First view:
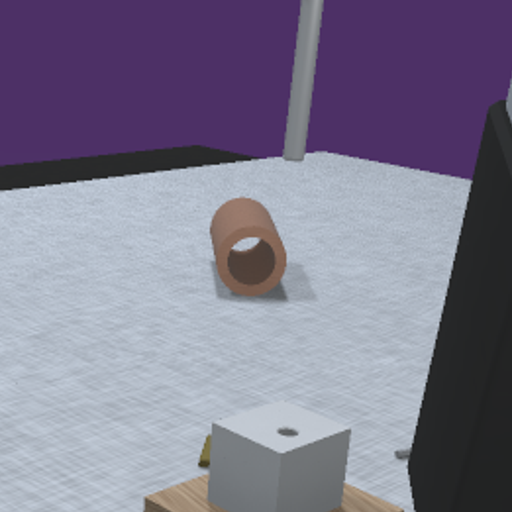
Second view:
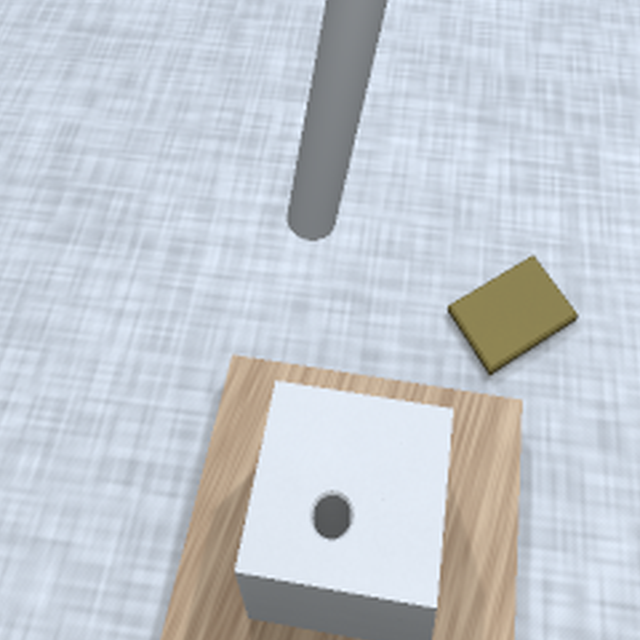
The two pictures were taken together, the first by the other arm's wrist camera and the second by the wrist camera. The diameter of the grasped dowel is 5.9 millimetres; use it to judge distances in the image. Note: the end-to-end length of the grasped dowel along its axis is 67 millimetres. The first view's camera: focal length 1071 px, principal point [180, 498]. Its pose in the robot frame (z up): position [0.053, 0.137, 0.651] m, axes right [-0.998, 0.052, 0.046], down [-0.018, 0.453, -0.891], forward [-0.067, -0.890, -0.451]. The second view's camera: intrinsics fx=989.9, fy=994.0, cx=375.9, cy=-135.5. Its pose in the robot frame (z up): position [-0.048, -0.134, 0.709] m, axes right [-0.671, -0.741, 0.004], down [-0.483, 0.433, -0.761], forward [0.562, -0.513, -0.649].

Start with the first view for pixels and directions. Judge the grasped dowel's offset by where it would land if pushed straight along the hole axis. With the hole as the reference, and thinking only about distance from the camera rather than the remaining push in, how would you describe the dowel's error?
Further from the camera than the target
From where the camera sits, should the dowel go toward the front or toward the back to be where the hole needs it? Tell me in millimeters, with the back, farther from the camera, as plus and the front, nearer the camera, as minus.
-3 mm
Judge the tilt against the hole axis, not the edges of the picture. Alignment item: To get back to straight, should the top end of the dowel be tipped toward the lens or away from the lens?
The top end should be tipped 10° toward the lens.
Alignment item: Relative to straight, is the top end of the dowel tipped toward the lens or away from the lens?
The top end is tipped 10° away from the lens.
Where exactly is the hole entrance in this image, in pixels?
[288, 431]
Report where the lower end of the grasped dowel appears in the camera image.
[293, 161]
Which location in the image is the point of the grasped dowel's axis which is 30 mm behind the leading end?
[307, 45]
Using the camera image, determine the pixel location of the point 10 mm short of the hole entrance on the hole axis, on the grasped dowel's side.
[291, 401]
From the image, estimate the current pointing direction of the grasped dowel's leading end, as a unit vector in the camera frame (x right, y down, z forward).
[-0.09, 0.95, 0.30]
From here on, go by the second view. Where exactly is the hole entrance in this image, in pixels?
[331, 515]
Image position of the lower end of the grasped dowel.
[310, 221]
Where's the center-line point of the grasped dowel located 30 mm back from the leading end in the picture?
[346, 48]
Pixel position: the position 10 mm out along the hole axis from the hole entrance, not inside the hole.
[330, 494]
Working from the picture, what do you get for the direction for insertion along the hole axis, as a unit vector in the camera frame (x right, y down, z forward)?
[0.00, 0.76, 0.65]
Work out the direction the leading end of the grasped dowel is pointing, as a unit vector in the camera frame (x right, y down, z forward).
[-0.16, 0.79, 0.59]
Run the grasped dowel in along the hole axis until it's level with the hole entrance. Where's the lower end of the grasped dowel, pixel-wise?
[328, 470]
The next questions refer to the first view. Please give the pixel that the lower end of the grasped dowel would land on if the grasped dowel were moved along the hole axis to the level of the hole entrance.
[269, 426]
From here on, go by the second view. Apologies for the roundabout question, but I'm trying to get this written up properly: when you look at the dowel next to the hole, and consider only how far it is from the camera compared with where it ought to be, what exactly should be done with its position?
Move it closer to the camera
